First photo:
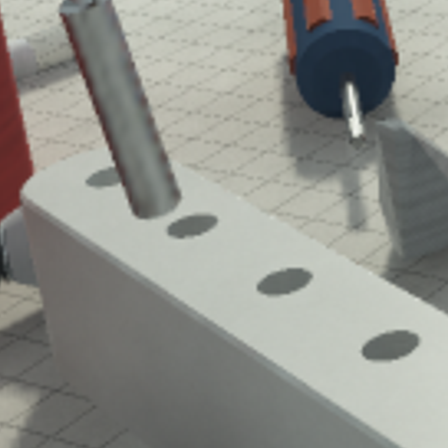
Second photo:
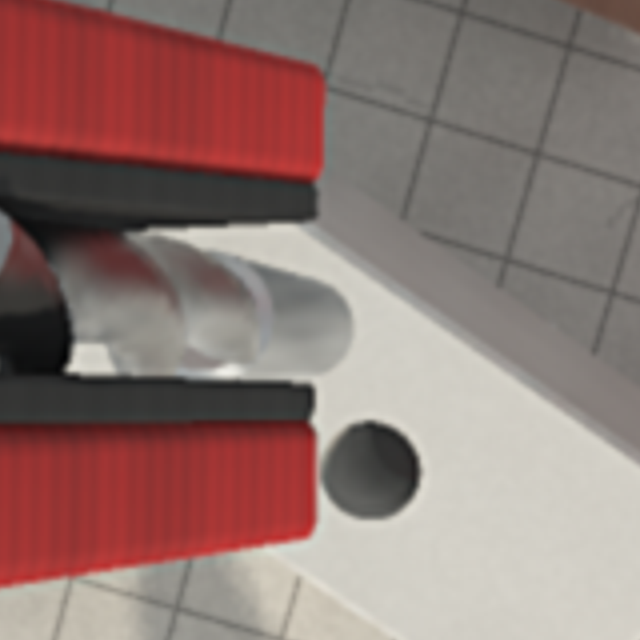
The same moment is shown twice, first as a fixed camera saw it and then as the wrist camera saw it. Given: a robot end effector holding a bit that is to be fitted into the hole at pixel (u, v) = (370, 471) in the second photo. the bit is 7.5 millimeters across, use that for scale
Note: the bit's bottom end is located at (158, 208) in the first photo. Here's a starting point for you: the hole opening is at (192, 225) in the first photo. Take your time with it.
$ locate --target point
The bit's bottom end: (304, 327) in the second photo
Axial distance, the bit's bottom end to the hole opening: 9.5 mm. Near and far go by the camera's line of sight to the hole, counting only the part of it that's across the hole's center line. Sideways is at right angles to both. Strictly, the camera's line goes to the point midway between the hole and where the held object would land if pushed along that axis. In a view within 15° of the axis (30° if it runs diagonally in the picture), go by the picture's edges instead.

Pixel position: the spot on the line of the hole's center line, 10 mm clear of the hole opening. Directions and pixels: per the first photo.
(181, 169)

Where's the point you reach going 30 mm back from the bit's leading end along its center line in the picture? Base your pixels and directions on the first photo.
(97, 39)

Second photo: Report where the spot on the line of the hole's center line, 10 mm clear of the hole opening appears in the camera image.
(343, 492)

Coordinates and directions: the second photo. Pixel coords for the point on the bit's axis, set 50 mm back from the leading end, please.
(147, 310)

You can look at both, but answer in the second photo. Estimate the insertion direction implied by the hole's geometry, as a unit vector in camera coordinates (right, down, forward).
[-0.02, -0.12, 0.99]

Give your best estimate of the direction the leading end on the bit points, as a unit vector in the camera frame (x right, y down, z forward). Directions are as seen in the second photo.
[-0.10, -0.02, 0.99]

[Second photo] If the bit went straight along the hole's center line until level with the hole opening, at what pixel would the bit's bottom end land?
(333, 317)

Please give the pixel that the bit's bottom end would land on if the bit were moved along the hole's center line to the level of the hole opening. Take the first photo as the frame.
(169, 264)

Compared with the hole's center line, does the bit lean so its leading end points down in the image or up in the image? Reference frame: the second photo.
Down

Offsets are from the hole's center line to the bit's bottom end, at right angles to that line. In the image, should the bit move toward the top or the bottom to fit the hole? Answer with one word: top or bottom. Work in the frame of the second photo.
bottom

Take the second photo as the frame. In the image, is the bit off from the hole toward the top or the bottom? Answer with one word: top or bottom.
top

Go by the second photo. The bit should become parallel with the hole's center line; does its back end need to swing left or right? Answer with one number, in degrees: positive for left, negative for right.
5

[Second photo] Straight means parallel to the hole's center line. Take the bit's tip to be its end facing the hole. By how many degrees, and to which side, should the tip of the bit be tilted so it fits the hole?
5° to the right

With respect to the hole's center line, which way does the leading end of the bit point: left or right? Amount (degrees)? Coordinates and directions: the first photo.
Right, 7°

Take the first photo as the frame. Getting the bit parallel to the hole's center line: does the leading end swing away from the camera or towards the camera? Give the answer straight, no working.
Towards

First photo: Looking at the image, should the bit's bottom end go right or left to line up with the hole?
Right

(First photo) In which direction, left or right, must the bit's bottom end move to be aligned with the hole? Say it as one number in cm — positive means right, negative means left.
0.44
